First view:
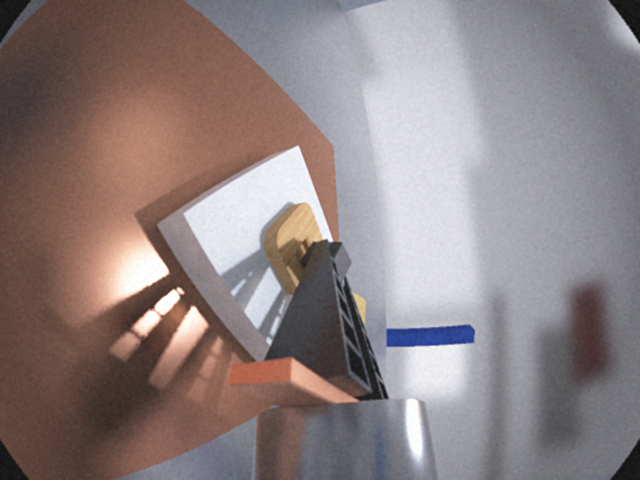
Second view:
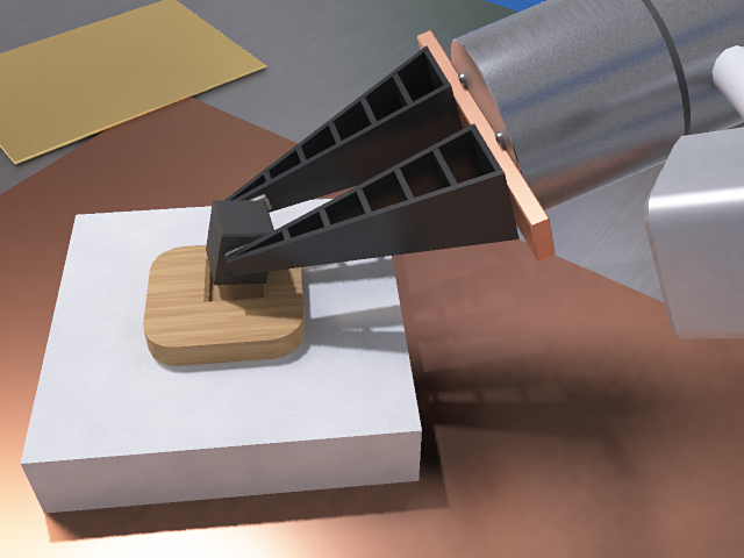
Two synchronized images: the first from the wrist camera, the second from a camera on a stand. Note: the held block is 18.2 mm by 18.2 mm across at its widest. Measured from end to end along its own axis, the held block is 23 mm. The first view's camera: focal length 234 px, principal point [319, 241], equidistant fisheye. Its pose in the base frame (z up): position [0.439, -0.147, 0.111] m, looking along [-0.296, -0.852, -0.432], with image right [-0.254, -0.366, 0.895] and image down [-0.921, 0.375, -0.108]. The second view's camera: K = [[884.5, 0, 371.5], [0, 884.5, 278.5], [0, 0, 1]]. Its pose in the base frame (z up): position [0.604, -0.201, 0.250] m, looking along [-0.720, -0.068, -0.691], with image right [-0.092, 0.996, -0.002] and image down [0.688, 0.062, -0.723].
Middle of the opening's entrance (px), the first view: [307, 258]
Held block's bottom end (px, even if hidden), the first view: [311, 260]
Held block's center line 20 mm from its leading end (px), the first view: [337, 263]
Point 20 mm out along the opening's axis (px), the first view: [335, 255]
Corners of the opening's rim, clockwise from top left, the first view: [307, 238], [316, 260], [307, 278], [296, 254]
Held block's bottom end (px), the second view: [235, 267]
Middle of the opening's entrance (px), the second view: [236, 277]
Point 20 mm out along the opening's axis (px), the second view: [229, 234]
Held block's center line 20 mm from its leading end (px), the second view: [243, 224]
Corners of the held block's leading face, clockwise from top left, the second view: [207, 251], [254, 250], [263, 283], [215, 285]
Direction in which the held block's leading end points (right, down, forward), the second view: [-0.23, 0.72, 0.66]
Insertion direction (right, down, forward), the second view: [0.00, 0.72, 0.69]
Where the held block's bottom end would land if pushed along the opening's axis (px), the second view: [236, 272]
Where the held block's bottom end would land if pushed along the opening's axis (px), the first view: [308, 261]
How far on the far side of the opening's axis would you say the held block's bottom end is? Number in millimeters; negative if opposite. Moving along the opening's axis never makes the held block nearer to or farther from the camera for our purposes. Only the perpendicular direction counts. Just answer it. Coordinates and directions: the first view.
+1.5
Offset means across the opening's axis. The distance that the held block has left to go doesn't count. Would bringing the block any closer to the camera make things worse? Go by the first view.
No
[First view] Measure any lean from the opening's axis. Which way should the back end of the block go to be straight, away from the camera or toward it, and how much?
Away from the camera, 11 degrees.
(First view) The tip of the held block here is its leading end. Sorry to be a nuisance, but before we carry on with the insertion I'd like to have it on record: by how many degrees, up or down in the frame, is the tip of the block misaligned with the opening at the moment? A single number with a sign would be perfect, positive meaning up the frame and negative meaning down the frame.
+7°
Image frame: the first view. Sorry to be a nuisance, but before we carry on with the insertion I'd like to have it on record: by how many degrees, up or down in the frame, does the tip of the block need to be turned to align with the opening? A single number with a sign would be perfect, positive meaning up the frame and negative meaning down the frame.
-7°
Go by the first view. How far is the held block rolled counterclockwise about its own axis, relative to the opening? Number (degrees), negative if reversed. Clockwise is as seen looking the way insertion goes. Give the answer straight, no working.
+11
